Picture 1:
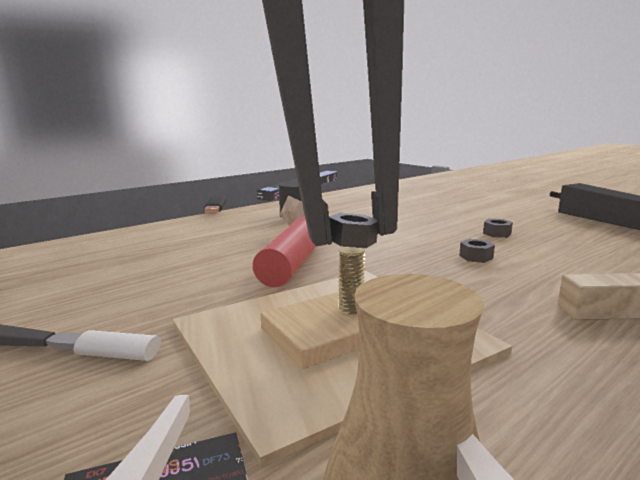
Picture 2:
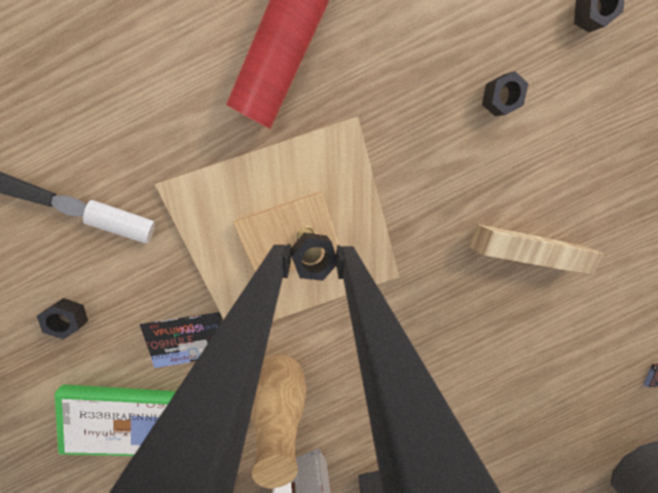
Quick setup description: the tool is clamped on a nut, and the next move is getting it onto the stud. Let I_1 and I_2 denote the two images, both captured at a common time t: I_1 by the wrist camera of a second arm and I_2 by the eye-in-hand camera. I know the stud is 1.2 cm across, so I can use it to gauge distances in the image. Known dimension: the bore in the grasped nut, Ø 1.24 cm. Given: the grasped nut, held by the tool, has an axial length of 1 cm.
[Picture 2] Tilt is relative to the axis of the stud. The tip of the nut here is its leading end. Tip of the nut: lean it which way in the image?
Right
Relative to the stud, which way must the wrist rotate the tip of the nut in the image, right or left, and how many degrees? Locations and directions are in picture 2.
Right, 6 degrees
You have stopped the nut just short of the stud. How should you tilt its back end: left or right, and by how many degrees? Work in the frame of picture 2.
Left, 6°
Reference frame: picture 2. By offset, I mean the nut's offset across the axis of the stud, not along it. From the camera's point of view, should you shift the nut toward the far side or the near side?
The far side
